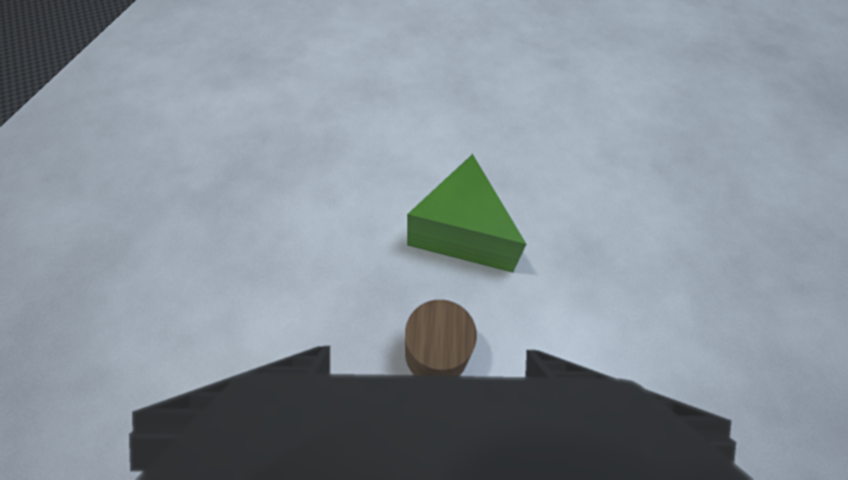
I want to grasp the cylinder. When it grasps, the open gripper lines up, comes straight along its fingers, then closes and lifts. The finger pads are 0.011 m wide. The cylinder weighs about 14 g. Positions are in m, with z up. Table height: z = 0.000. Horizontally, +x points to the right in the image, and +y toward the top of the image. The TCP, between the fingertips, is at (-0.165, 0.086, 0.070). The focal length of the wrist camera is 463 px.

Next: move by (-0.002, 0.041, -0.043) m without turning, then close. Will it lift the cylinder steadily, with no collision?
No

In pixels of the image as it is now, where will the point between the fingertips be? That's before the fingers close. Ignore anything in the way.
(419, 298)

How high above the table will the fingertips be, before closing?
0.027 m

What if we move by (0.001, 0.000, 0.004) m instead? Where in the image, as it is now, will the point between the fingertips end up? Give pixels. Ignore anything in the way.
(433, 360)

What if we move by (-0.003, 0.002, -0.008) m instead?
(418, 362)

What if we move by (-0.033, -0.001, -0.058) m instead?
(348, 398)

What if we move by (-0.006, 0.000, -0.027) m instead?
(409, 381)

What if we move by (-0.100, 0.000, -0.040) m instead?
(177, 386)

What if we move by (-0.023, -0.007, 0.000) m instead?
(358, 382)

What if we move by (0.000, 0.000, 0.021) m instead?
(431, 344)
